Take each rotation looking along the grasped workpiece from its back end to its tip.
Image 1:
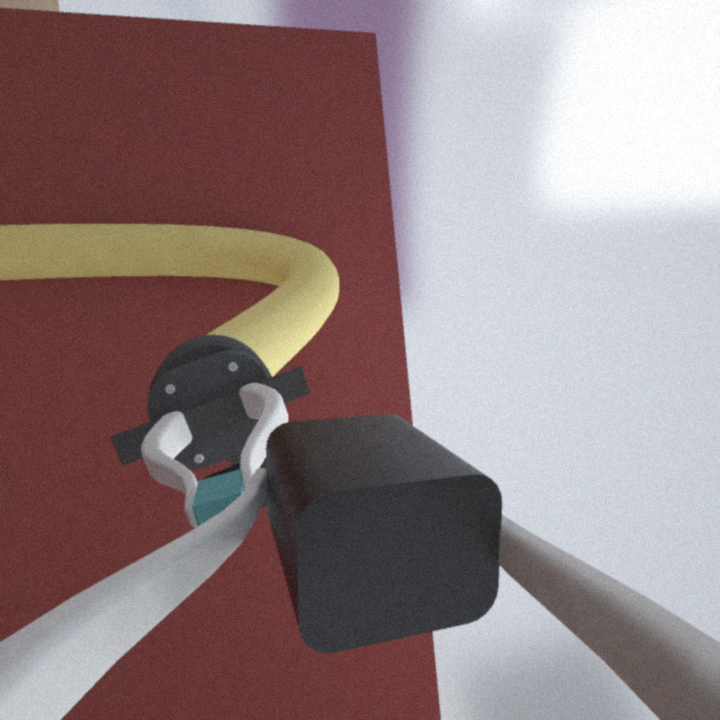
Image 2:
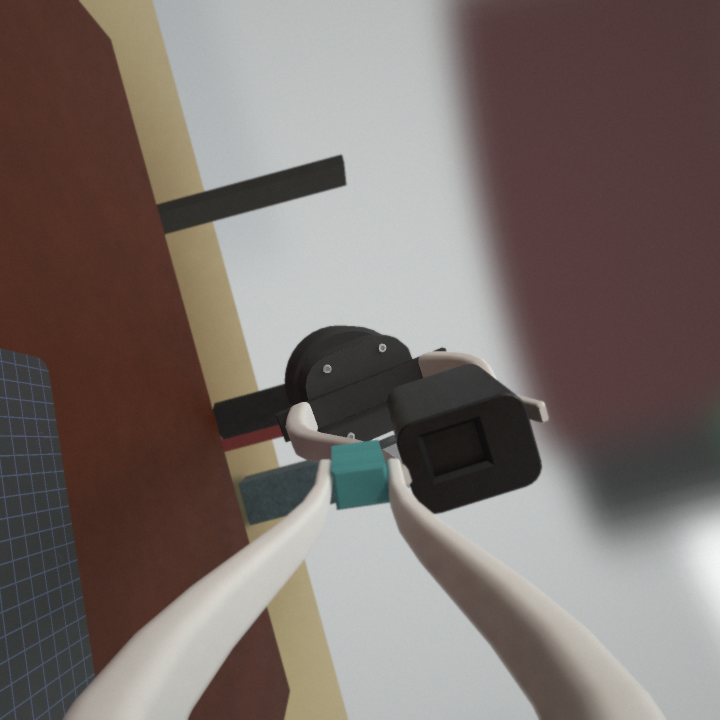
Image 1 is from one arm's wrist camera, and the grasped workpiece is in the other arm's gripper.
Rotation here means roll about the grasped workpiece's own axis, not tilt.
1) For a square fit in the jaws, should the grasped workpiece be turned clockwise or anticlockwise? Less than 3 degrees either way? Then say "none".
clockwise
